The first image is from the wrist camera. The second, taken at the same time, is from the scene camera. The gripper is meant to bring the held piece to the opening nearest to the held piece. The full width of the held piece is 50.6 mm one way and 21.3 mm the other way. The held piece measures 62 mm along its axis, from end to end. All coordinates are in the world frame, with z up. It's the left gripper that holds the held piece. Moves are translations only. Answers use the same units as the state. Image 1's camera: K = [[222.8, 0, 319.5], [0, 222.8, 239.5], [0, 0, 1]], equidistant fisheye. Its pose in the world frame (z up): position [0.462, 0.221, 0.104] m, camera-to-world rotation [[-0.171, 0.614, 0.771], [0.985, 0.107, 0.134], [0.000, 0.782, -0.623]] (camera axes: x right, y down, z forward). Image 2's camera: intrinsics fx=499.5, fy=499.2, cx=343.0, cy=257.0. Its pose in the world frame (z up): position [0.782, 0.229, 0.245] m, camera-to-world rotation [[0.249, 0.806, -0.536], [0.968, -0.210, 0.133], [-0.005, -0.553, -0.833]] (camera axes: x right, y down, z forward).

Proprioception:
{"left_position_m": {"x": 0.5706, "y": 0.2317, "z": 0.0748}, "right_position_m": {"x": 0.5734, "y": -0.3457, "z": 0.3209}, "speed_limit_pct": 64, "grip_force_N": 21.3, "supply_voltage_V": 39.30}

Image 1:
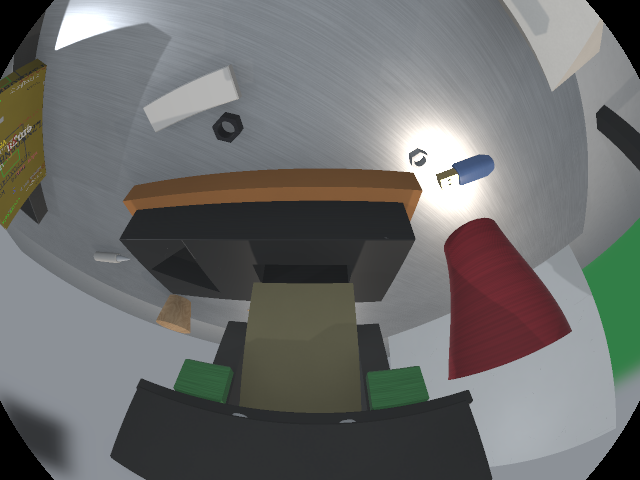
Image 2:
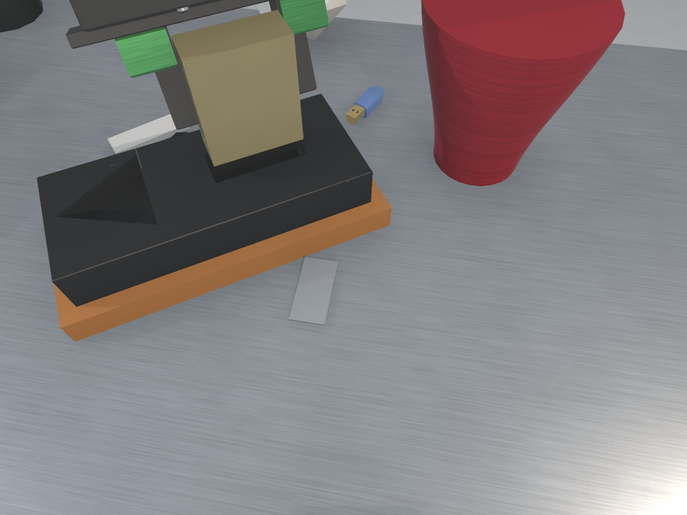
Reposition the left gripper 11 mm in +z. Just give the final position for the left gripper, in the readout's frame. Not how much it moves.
{"x": 0.5706, "y": 0.2317, "z": 0.0858}
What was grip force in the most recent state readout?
21.3 N
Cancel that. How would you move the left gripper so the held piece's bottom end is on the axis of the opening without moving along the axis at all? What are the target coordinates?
{"x": 0.5708, "y": 0.2312, "z": 0.0748}
